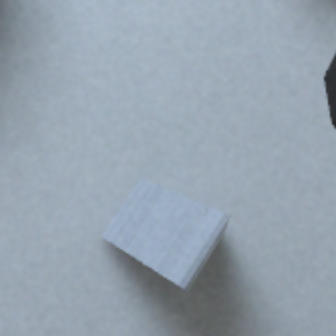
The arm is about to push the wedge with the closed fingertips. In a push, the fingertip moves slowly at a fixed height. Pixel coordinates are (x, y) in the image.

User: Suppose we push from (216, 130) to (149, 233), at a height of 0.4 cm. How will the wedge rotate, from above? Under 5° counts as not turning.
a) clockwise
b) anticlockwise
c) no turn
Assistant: b

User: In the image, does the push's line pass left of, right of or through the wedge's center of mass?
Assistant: Left of it
